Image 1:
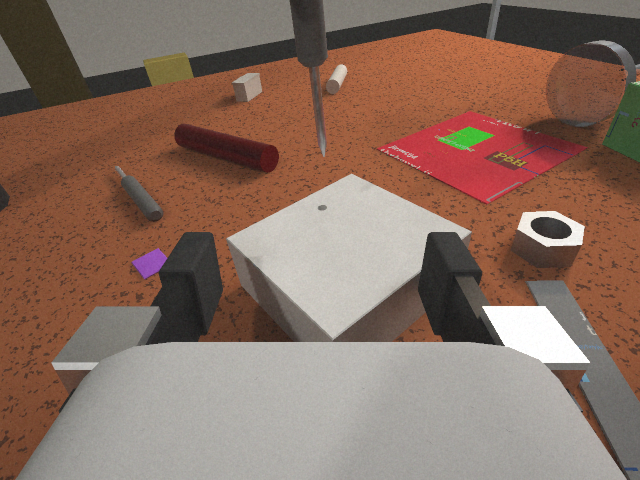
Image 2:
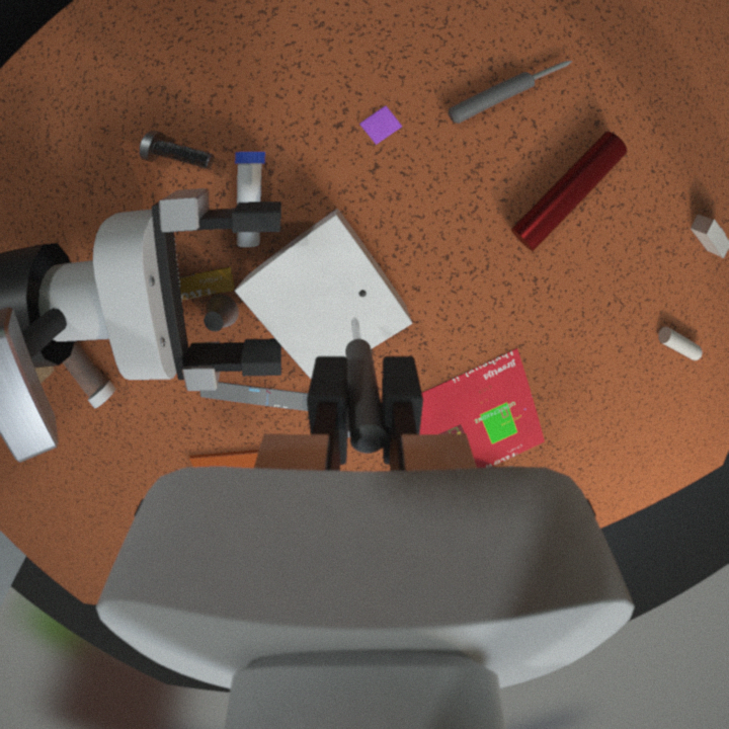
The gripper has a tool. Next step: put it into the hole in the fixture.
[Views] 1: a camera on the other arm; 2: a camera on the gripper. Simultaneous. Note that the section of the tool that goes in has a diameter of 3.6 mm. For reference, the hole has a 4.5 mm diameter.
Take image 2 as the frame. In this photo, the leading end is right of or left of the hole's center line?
left
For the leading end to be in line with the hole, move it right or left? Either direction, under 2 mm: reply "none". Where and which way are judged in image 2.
right
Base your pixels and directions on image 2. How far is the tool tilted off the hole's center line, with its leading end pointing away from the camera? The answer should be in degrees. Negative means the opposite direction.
+1
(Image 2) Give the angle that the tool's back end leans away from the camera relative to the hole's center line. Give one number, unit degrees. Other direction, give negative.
-1
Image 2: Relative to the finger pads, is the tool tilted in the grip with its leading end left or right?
left
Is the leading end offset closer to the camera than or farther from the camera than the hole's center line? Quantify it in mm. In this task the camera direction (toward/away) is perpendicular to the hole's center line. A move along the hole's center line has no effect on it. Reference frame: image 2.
farther, 2.3 mm
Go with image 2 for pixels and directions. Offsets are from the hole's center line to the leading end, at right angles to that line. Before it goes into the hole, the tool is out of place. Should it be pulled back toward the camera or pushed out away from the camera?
Pulled back
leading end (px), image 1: (323, 156)
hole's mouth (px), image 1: (322, 207)
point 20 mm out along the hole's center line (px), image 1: (318, 169)
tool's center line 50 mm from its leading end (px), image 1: (307, 11)
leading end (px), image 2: (354, 317)
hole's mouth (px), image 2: (362, 293)
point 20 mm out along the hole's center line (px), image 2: (363, 306)
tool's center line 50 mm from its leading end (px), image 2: (360, 367)
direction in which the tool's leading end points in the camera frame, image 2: [-0.06, -0.47, 0.88]
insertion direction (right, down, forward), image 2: [-0.03, -0.49, 0.87]
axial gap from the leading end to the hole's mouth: 27.9 mm
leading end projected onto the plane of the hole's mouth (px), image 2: (354, 297)
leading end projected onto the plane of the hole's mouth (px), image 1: (328, 212)
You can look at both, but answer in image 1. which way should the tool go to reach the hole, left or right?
left
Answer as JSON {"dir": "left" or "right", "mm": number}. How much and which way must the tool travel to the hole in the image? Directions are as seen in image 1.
{"dir": "left", "mm": 2.8}
